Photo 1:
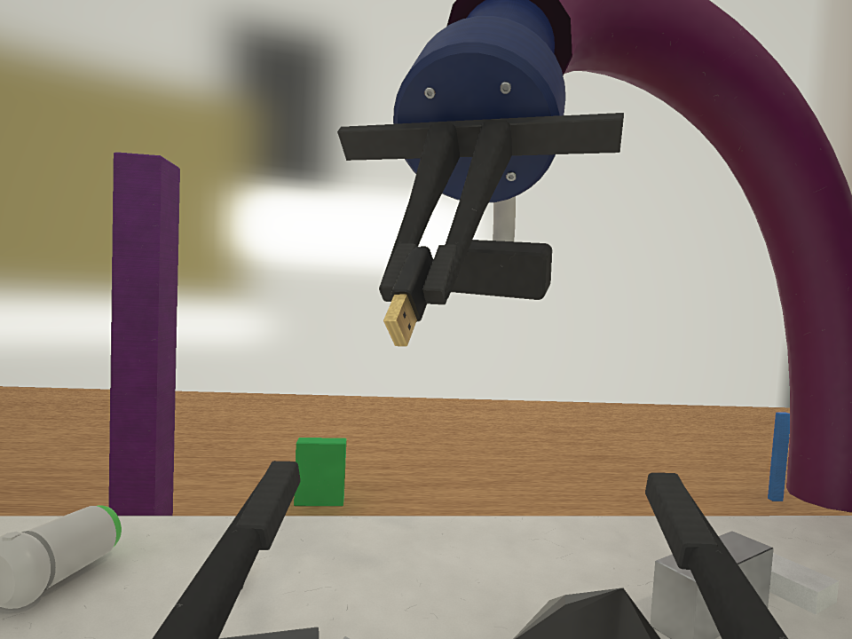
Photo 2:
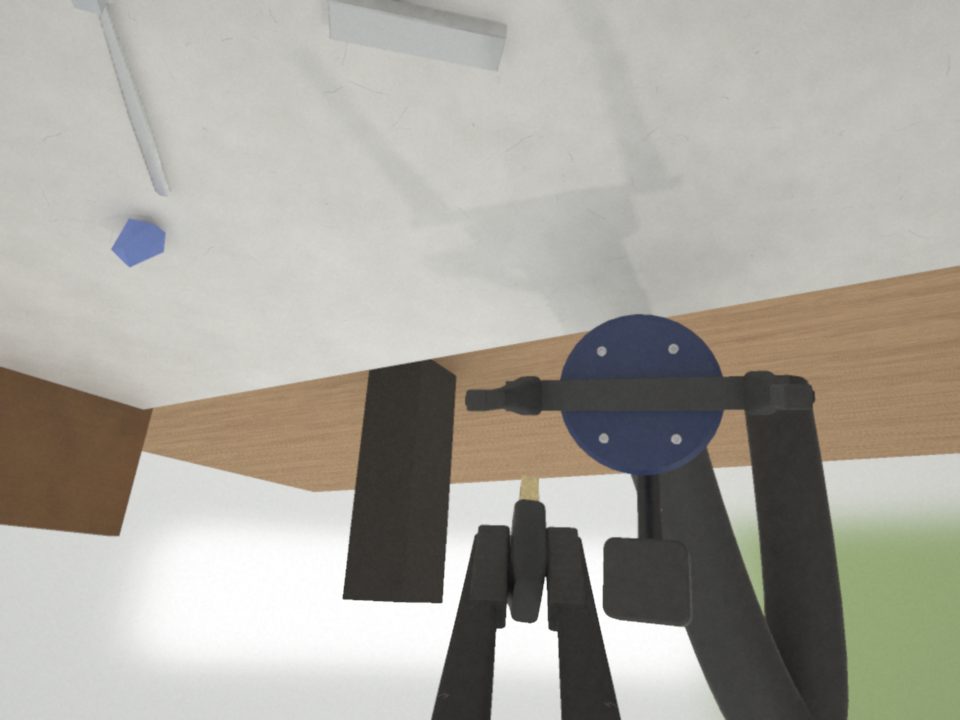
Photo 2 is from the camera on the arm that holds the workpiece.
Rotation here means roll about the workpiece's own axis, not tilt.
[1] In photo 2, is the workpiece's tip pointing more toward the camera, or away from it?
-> Away
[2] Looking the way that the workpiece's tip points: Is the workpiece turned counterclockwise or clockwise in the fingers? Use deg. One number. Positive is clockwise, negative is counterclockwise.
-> 6
